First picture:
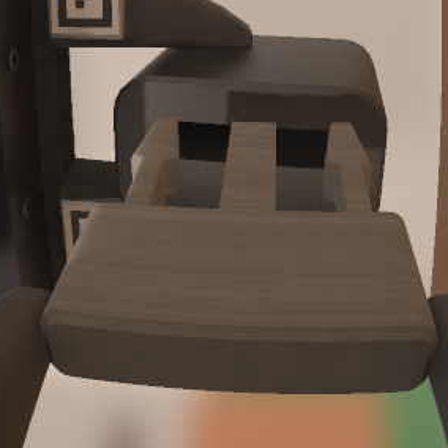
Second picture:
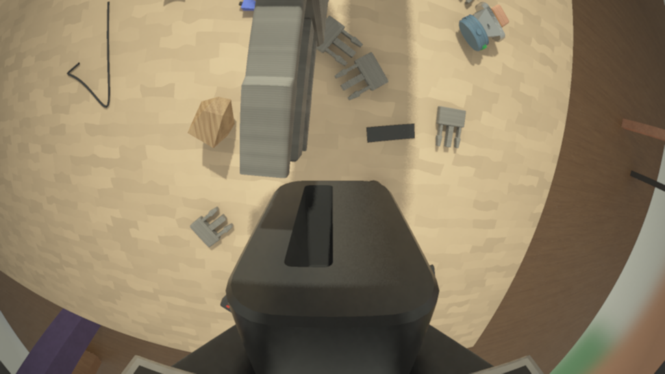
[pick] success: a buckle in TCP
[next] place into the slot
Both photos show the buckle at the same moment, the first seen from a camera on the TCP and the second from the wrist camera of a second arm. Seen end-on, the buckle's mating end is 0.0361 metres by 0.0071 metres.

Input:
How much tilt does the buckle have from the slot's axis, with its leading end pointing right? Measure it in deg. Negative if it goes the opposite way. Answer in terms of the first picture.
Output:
-6
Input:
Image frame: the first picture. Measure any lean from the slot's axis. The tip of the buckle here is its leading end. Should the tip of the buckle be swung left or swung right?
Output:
It should be swung right.
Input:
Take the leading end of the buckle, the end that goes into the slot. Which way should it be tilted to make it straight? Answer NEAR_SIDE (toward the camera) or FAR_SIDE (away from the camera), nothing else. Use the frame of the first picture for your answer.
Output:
FAR_SIDE
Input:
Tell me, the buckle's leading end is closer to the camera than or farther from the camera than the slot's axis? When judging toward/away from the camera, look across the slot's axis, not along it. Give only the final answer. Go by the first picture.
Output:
Closer
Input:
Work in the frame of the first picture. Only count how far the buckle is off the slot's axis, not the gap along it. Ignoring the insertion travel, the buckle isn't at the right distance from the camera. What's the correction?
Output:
Move it farther from the camera.
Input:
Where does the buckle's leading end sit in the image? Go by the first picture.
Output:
[253, 139]
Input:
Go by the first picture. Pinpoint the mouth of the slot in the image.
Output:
[261, 146]
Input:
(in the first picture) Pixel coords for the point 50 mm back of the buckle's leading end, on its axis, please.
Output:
[235, 363]
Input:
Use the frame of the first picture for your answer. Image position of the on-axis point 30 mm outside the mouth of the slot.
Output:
[238, 222]
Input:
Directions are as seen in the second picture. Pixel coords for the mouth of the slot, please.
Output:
[314, 214]
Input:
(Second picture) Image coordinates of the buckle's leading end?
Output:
[282, 158]
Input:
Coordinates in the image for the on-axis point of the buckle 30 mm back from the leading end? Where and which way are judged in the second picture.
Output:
[296, 13]
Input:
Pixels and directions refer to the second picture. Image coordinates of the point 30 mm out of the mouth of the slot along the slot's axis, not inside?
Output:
[312, 69]
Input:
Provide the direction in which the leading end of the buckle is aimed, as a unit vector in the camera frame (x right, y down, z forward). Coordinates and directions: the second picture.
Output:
[-0.10, 0.96, 0.26]
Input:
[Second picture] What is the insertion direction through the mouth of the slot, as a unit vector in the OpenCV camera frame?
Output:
[0.00, 0.94, 0.35]
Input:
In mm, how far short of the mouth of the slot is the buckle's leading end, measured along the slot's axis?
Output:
13 mm
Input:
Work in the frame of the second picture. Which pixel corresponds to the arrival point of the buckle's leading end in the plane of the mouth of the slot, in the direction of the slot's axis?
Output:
[286, 214]
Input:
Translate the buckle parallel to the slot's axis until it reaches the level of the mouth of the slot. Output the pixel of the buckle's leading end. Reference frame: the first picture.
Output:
[261, 115]
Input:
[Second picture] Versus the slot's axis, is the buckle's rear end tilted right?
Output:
Yes
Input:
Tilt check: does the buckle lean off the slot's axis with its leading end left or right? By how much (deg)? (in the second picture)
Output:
Left, 6 degrees
